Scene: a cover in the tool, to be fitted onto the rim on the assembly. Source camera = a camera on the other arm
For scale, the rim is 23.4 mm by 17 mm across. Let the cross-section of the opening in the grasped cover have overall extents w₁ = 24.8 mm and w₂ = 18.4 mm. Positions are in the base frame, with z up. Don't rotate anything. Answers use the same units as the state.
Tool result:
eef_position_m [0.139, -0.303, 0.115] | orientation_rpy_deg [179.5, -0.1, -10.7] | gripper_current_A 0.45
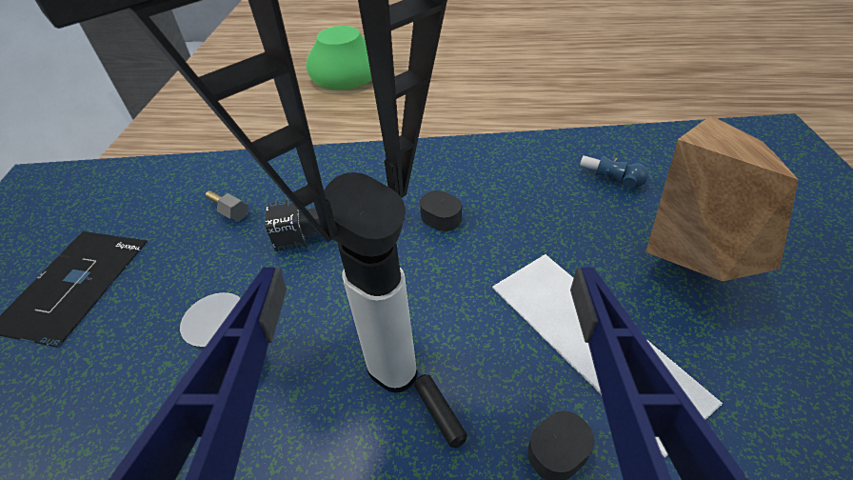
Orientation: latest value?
[179.5, -0.1, -10.7]

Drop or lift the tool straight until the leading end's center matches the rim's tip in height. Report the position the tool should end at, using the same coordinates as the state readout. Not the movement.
[0.139, -0.303, 0.103]
